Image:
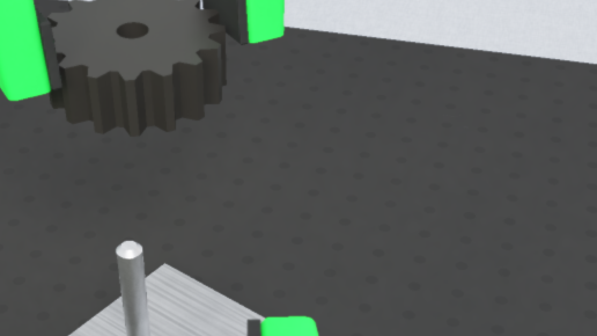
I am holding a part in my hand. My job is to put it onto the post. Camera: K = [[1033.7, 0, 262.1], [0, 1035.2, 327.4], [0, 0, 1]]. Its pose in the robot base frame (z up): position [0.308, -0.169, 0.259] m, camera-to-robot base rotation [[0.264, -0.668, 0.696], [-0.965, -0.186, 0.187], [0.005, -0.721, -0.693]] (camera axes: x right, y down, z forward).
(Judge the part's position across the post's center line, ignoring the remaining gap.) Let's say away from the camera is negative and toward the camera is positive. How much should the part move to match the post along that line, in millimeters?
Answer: +1 mm
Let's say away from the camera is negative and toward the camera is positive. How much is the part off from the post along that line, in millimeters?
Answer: -1 mm
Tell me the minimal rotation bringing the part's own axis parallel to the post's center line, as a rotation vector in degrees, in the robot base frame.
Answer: [0, 1, 0]
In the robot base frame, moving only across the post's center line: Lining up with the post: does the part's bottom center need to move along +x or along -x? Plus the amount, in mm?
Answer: -x, 4 mm
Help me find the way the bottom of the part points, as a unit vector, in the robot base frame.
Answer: [0.02, 0.01, -1.00]
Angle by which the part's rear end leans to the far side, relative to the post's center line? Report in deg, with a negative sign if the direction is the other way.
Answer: -1.1
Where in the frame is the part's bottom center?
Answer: [137, 85]
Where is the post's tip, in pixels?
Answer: [128, 245]
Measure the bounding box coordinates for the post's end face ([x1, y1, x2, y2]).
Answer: [121, 240, 136, 250]
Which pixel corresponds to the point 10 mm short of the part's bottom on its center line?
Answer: [133, 45]
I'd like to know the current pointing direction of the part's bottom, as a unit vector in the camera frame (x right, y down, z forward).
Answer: [-0.01, 0.71, 0.71]
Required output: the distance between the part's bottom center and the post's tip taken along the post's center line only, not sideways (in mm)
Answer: 45 mm
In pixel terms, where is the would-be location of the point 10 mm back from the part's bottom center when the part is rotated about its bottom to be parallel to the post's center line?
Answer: [134, 44]
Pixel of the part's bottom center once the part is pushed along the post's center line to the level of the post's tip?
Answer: [151, 240]
